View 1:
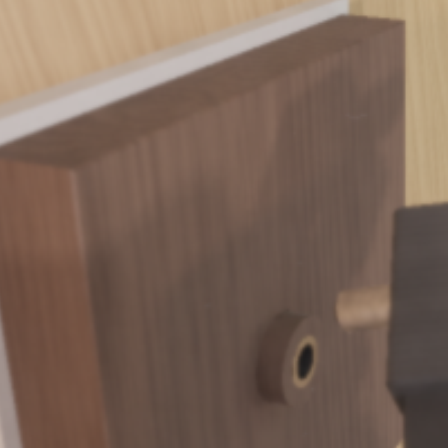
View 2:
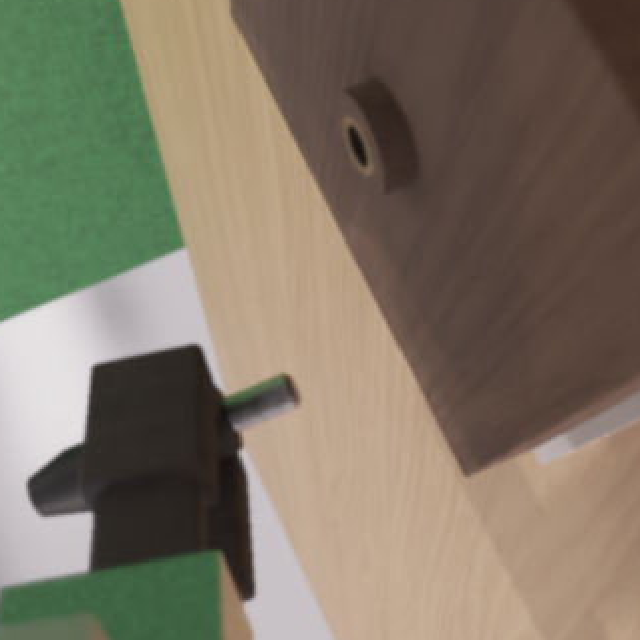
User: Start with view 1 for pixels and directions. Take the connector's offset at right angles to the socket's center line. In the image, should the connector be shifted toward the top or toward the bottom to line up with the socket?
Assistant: Toward the bottom
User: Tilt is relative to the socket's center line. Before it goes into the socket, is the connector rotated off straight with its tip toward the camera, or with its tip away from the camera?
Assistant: It's rotated with its tip away from the camera.
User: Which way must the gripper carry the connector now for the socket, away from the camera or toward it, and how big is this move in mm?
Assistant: Away from the camera, 30 mm.
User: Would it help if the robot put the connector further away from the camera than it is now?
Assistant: Yes
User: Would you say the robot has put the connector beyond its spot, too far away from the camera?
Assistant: No
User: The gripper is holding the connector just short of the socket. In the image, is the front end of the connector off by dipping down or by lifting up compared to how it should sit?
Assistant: down
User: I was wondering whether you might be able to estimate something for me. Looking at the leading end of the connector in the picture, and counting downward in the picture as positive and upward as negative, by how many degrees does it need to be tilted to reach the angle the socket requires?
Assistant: -16°
